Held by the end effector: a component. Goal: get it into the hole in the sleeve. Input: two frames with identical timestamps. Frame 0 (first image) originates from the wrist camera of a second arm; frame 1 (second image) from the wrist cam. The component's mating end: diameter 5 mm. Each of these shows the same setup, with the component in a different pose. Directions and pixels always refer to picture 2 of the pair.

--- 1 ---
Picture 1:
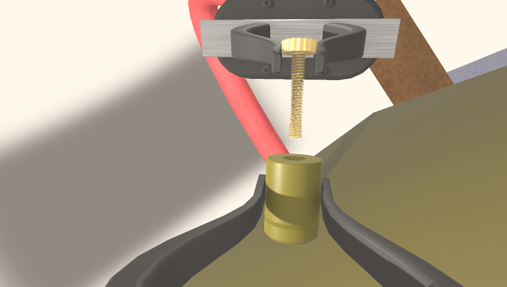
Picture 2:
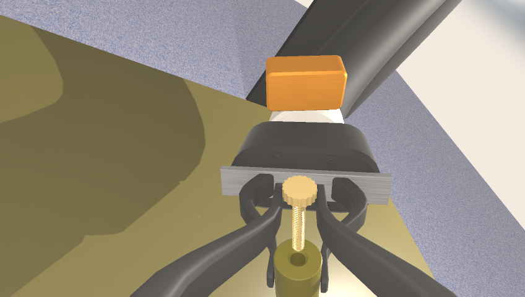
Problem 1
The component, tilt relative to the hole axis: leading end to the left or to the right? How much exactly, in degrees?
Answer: 0°
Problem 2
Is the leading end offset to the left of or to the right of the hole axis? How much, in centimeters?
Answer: 0.0 cm

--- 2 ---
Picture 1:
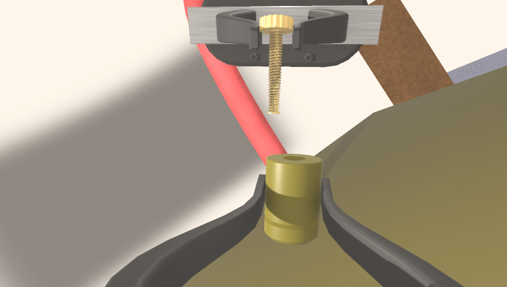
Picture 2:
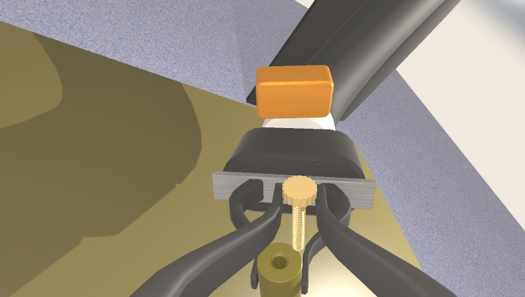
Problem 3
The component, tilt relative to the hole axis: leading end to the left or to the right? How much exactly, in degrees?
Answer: 0°
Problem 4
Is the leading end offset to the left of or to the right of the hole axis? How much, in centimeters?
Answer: Right, 0.8 cm

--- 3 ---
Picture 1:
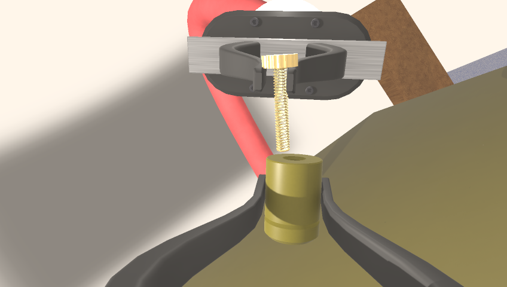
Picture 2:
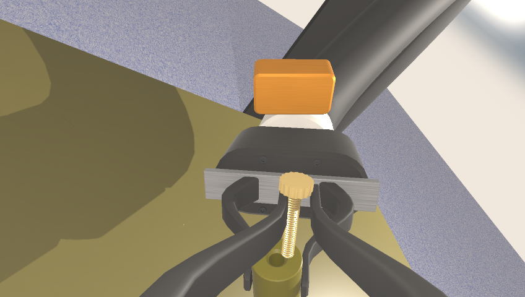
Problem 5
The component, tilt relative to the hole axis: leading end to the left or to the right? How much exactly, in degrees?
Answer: Left, 4°
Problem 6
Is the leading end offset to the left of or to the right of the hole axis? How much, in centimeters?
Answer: Right, 0.4 cm

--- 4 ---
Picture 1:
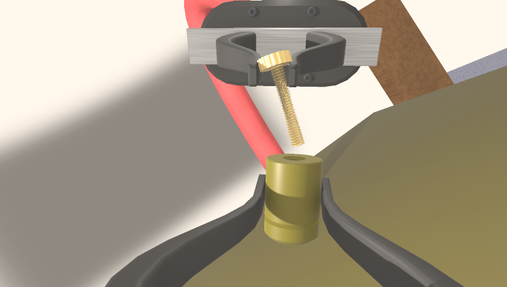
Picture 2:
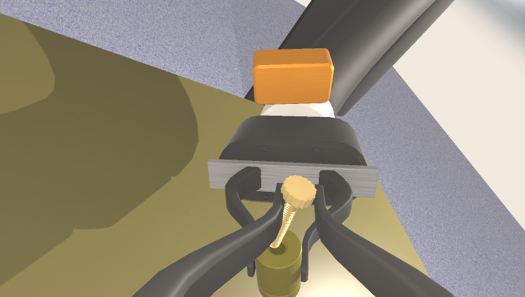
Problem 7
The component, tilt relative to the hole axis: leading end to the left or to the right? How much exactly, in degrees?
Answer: Left, 18°
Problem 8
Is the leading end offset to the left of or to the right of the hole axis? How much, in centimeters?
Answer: Left, 0.2 cm

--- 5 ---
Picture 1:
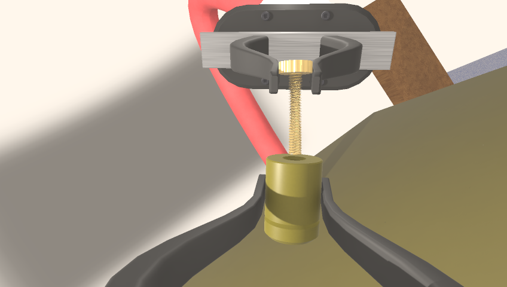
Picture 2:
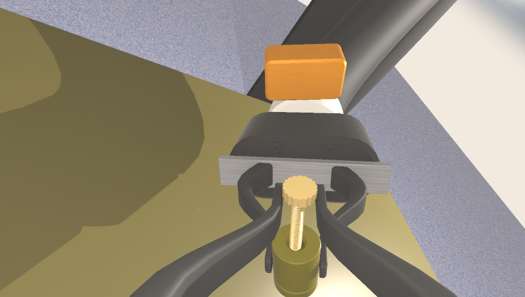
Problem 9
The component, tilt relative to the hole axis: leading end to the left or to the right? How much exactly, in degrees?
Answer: Left, 2°
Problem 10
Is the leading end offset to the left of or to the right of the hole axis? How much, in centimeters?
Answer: 0.0 cm
